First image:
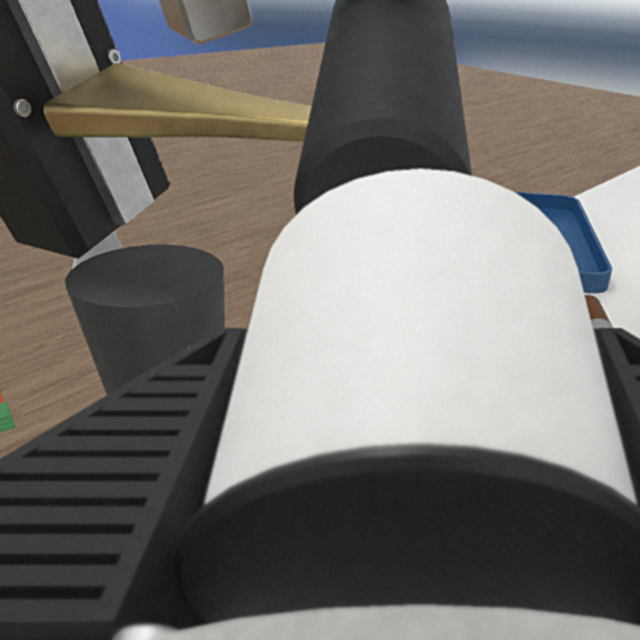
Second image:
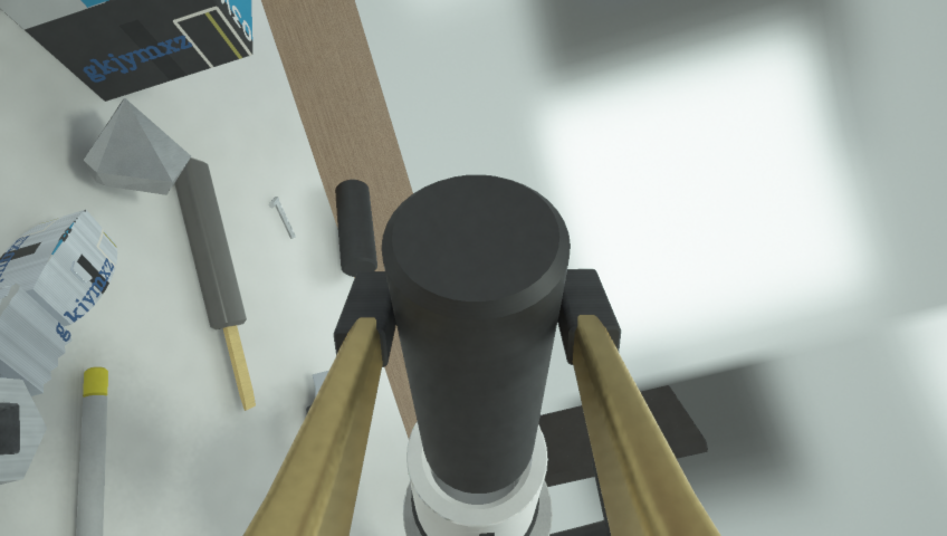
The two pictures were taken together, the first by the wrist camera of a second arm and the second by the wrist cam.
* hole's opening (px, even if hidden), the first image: (420, 310)
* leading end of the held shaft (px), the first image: (384, 212)
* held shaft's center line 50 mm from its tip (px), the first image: (389, 90)
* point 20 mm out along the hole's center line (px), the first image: (420, 230)
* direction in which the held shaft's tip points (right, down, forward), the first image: [0.02, 0.73, -0.68]
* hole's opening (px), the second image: (476, 452)
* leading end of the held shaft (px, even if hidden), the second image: (478, 439)
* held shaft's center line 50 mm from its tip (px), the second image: (477, 351)
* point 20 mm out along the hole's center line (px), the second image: (477, 427)
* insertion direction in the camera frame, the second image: [-0.01, 0.62, 0.79]
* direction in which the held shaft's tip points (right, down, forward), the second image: [0.02, 0.61, 0.80]
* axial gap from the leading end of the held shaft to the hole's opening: 2.6 cm
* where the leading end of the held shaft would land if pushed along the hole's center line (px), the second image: (477, 471)
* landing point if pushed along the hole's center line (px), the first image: (377, 313)

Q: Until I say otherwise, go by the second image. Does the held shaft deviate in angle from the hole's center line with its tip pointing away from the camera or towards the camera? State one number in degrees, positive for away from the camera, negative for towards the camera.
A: 1

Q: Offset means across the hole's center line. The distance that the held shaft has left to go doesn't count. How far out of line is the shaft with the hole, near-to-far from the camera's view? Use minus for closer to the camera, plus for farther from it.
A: -6 mm

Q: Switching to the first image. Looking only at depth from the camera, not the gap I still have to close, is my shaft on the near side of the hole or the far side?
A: It's on the far side.

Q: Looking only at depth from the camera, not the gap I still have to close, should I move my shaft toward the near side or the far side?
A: Toward the near side.
